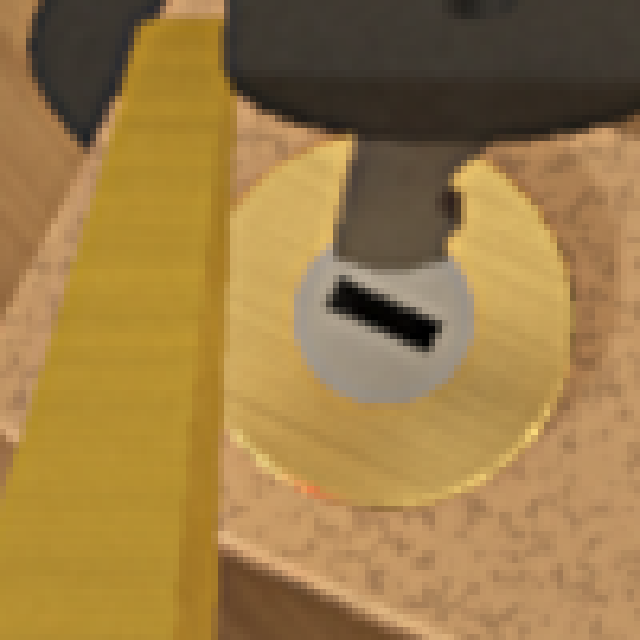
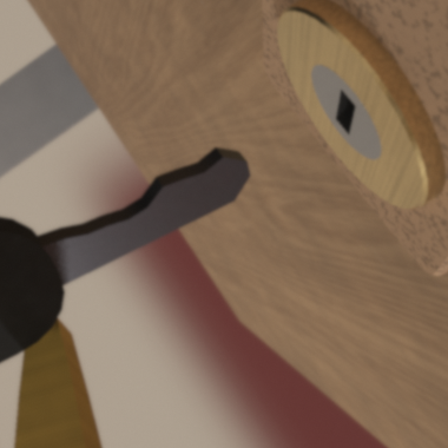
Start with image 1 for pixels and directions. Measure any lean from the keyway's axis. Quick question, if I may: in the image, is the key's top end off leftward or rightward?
It is off 7° rightward.

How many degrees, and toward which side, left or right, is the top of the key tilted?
7 degrees, right

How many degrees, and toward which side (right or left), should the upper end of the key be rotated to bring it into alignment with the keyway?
7° to the left

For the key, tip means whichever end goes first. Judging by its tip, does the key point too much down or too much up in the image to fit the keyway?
down

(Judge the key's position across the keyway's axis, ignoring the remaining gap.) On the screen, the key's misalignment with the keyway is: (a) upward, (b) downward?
(a) upward

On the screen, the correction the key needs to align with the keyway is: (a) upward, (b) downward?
(b) downward

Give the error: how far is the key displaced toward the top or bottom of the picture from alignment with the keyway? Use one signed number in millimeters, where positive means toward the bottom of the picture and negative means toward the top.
-1.7 mm

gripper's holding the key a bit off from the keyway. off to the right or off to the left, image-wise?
to the right

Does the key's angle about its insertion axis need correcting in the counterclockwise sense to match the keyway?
No.

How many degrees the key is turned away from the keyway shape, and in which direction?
25° counterclockwise
